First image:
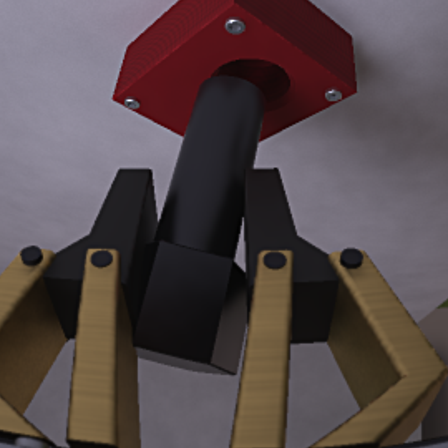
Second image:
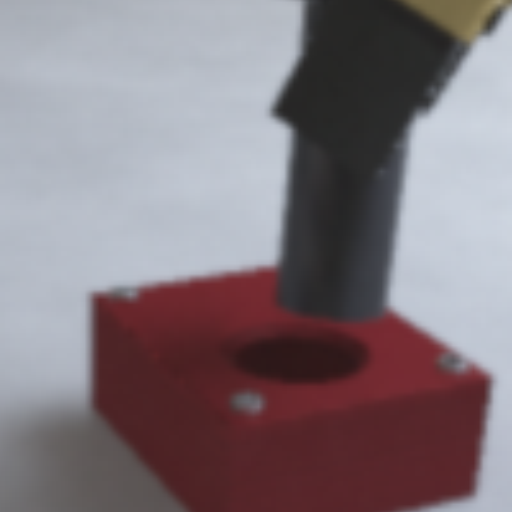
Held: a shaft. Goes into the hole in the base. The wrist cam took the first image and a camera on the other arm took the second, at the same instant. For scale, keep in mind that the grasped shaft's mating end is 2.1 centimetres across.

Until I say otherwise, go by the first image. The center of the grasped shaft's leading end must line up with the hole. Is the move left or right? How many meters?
Right, 0.006 m
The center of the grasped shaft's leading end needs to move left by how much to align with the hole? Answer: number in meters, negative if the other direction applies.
-0.006
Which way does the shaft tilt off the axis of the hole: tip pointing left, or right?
Right
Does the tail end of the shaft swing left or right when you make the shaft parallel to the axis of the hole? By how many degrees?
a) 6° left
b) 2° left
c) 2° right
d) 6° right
d
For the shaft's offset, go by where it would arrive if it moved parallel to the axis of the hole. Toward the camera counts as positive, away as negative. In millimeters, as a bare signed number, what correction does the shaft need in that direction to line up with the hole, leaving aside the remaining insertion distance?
-4
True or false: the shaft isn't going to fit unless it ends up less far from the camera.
False
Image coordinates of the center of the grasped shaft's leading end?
(231, 98)
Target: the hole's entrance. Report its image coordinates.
(252, 87)
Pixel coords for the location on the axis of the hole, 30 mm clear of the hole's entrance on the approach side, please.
(246, 170)
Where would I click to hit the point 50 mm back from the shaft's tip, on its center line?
(193, 254)
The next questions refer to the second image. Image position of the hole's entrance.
(296, 351)
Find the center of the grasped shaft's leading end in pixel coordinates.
(330, 304)
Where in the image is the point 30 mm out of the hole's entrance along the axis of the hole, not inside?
(307, 193)
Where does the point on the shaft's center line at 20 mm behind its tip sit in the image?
(343, 196)
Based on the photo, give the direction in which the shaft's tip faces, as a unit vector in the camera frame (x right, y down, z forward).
[-0.07, 0.90, 0.44]
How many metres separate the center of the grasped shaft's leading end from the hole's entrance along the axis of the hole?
0.008 m
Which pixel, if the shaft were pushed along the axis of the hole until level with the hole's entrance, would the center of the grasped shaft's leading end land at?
(327, 344)
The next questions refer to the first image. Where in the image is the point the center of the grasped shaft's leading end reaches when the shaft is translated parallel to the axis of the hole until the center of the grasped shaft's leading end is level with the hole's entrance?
(234, 78)
